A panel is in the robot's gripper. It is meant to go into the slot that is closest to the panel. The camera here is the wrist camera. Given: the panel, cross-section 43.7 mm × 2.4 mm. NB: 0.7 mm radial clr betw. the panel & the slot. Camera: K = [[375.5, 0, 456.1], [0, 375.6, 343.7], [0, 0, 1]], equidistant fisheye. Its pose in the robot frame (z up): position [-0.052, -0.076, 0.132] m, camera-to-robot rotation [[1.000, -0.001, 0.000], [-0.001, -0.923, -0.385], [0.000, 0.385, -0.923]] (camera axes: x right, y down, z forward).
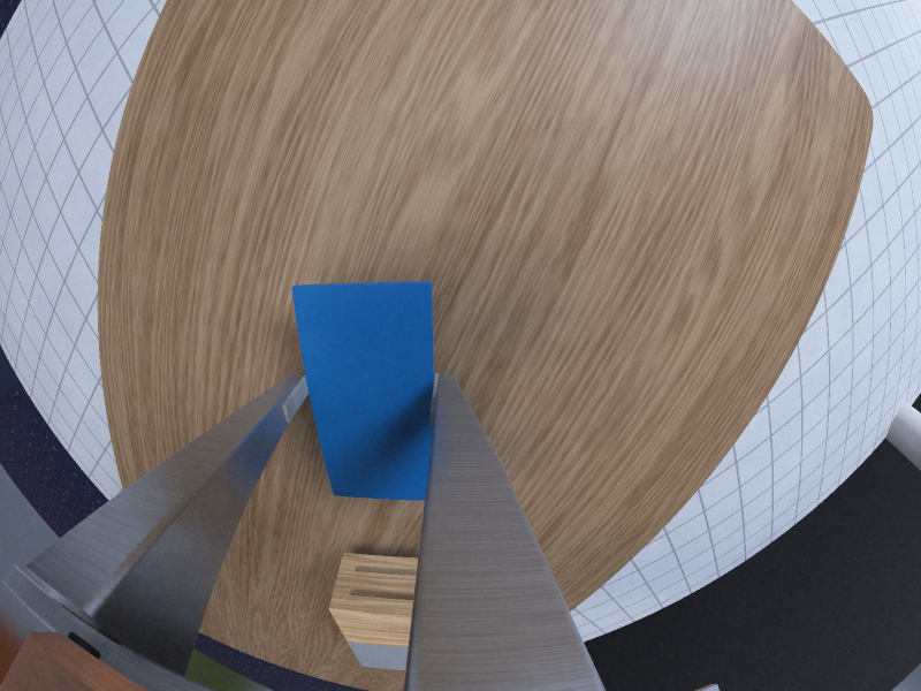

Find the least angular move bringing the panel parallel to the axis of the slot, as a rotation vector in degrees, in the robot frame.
[0, 0, 0]
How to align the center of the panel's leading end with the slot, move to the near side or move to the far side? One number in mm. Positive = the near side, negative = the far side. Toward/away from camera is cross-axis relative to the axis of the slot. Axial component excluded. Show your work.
Tip at (385, 497), slot at (398, 571)
Gap along the axis ≈ 55.4 mm
Pushed straight in, it lands at (398, 570)
Its miss has a component of 1.0 px to the far side
Scale that way ≈ 1.58 px/mm
Offset = 1.0 / 1.58 = 0.6 mm
Answer: 0.6
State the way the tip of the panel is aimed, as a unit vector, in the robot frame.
[0.00, -1.00, 0.00]
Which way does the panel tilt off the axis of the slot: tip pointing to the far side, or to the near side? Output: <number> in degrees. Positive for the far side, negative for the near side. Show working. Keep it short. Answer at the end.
If it were straight, the panel would be seen about 45° from end-on
It's seen about 45° from end-on
Its back end leans 45 - 45 = 0°
Answer: 0
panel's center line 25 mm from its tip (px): (377, 450)
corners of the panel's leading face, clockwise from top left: (335, 492), (438, 497), (438, 501), (333, 495)
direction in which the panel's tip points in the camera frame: [0.00, 0.92, 0.39]
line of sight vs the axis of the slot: 33°
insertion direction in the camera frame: [0.00, 0.92, 0.38]
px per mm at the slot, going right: 2.0
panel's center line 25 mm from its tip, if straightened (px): (377, 450)
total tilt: 0°
